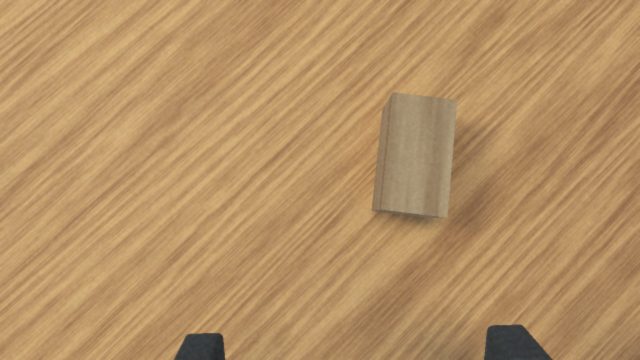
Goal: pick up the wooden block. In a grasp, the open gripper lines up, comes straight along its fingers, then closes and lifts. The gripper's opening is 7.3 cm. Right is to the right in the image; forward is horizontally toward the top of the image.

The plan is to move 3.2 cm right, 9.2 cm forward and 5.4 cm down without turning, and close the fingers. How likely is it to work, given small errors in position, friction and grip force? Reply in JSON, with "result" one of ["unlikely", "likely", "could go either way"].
{"result": "likely"}

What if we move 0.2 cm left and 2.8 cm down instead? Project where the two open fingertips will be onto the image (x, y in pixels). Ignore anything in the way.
(239, 329) and (444, 323)

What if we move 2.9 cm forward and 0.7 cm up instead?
(222, 256) and (490, 249)
